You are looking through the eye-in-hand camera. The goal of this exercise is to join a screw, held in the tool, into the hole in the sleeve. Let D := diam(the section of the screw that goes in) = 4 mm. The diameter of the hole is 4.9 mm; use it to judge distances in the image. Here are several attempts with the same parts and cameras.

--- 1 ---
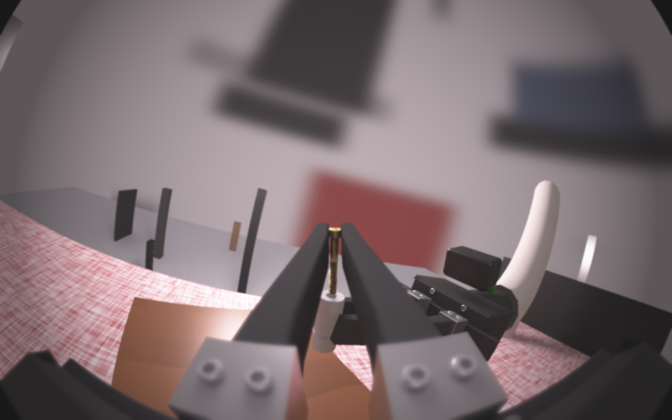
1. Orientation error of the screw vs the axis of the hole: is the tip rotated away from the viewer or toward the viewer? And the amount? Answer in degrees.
0.3° toward

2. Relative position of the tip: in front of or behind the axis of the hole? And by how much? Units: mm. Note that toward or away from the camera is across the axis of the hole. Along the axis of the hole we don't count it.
1.3 mm in front
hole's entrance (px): [331, 295]
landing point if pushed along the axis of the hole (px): [332, 296]
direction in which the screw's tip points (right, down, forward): [-0.04, 1.00, 0.09]
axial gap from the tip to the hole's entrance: 2.2 mm

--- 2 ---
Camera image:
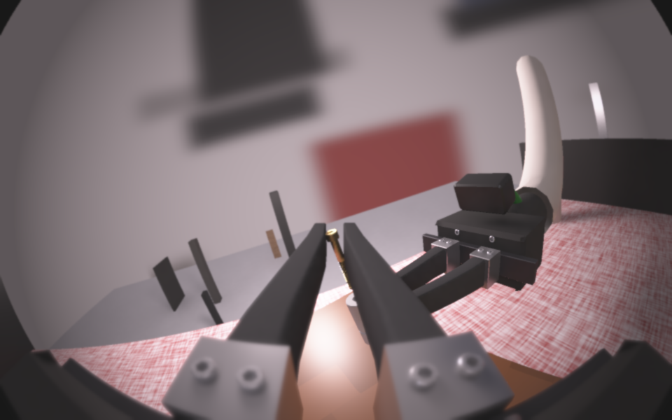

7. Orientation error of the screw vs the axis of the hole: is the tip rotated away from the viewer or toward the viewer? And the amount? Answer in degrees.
0.2° away

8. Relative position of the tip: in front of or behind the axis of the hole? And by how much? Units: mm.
1.2 mm in front
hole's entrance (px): [357, 297]
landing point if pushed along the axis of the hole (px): [357, 299]
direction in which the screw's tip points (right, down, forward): [0.34, 0.91, 0.24]
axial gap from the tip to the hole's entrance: 8.2 mm

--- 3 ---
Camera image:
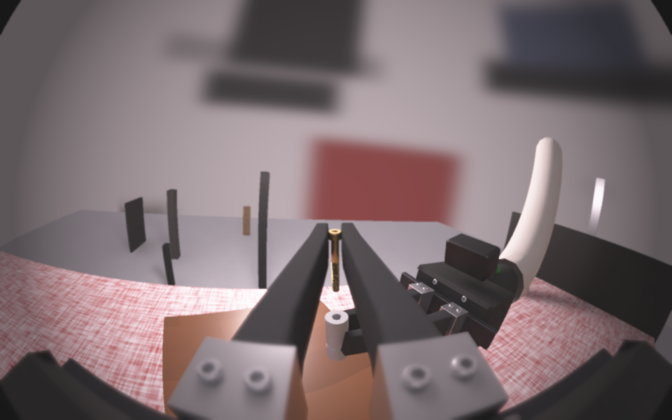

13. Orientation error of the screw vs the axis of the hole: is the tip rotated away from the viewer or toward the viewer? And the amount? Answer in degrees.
0.0°

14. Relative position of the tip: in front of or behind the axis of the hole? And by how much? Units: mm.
4.6 mm in front
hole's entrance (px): [336, 316]
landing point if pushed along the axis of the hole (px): [336, 321]
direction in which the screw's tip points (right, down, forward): [0.01, 0.97, 0.24]
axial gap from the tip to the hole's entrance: 22.0 mm

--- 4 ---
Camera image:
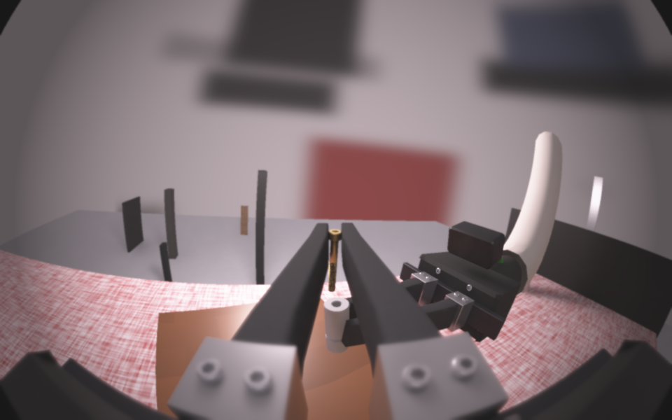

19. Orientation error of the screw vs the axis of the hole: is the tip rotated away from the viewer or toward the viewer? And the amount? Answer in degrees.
0.4° away

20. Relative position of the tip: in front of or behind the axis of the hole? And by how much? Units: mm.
0.2 mm in front
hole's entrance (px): [336, 303]
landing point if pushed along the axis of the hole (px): [331, 304]
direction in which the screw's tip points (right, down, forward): [-0.06, 0.97, 0.25]
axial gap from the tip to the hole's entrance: 9.2 mm

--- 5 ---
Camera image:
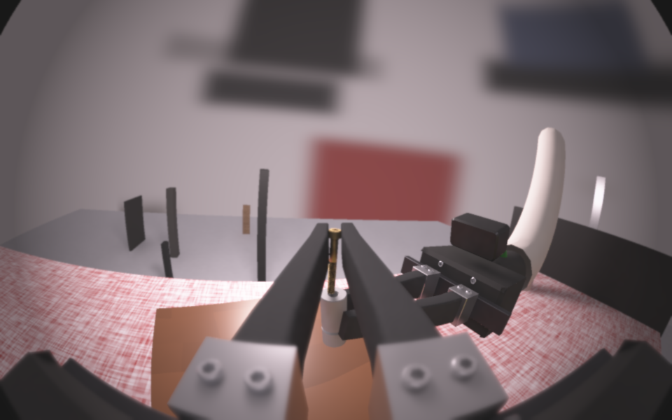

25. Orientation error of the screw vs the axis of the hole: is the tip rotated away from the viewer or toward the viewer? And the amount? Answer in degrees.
5.6° toward

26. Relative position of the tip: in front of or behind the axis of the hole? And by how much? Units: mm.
0.3 mm behind
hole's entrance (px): [333, 293]
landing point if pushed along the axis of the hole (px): [330, 293]
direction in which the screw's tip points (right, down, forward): [-0.07, 0.99, 0.15]
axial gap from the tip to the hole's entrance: 0.9 mm

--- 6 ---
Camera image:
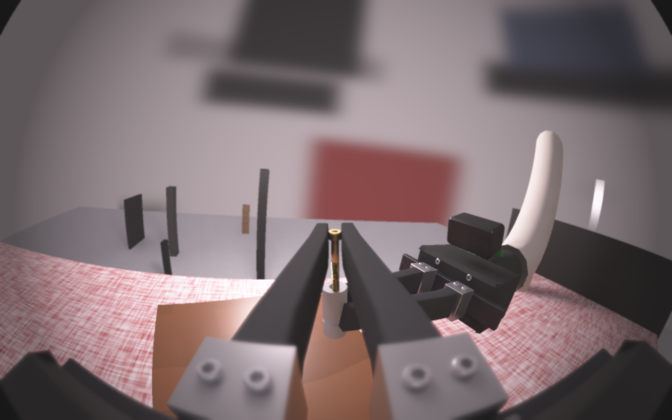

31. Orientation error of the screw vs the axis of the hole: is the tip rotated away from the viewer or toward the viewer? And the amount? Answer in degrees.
0.2° away

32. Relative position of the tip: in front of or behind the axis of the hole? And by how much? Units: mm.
4.1 mm in front
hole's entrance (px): [334, 286]
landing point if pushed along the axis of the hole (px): [335, 290]
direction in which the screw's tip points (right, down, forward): [0.01, 0.97, 0.24]
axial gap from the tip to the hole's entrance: 0.2 mm

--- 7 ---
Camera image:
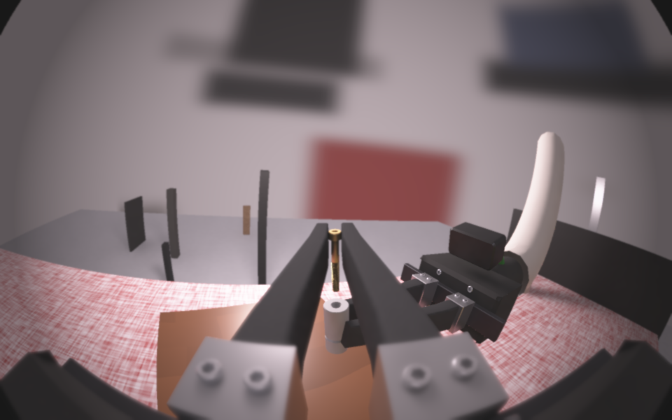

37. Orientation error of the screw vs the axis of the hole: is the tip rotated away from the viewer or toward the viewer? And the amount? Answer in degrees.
0.0°

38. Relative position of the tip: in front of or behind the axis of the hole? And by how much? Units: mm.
0.0 mm
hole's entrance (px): [336, 304]
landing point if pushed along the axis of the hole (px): [336, 304]
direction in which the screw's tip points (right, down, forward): [0.01, 0.97, 0.24]
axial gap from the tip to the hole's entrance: 9.6 mm
